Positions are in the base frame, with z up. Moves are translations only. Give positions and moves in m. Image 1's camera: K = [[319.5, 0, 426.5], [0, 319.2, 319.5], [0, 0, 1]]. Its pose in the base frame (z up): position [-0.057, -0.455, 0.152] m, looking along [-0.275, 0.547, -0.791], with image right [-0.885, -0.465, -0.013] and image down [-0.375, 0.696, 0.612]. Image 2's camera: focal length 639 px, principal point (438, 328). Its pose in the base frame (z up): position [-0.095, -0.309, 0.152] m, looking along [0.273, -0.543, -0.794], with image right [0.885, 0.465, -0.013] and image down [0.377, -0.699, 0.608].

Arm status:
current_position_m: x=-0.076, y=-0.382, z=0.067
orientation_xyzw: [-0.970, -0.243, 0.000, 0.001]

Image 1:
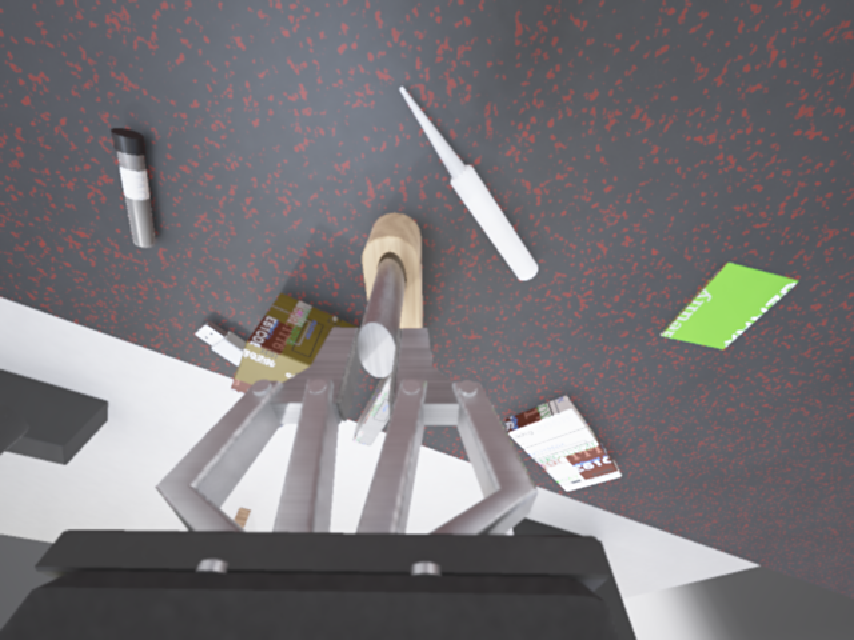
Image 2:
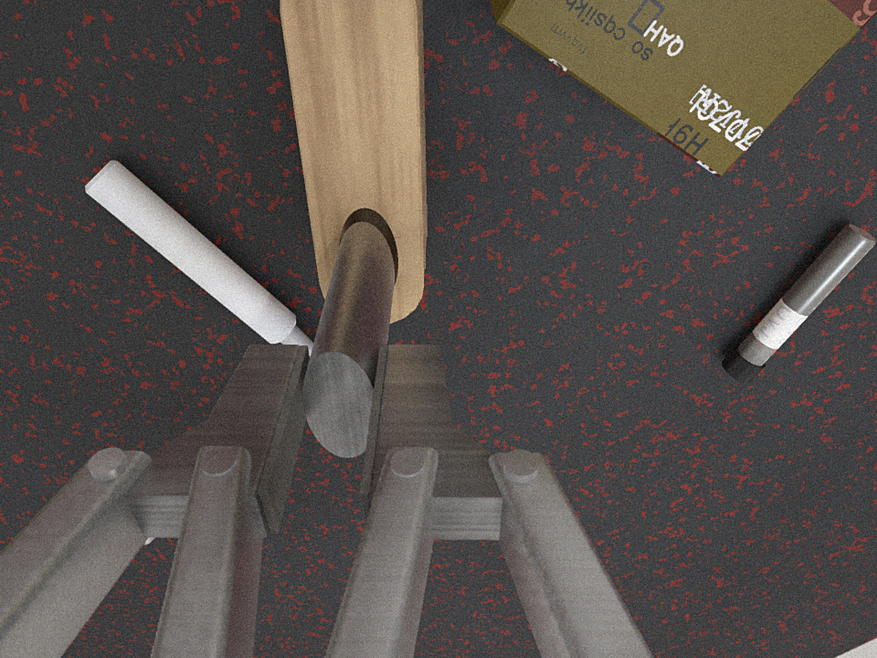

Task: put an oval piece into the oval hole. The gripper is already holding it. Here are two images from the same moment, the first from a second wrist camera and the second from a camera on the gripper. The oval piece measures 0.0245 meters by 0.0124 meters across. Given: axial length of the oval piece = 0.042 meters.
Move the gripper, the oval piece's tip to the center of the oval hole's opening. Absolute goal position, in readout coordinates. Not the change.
x=-0.076, y=-0.382, z=0.062
